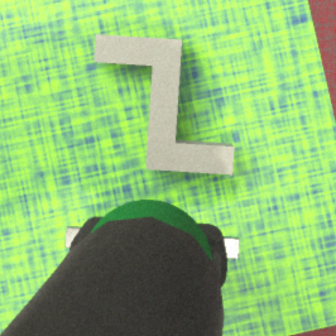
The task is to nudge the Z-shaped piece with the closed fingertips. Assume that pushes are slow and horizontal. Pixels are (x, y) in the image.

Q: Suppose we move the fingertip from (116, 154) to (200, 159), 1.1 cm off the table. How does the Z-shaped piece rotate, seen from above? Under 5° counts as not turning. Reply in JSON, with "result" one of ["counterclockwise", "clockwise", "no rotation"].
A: {"result": "counterclockwise"}
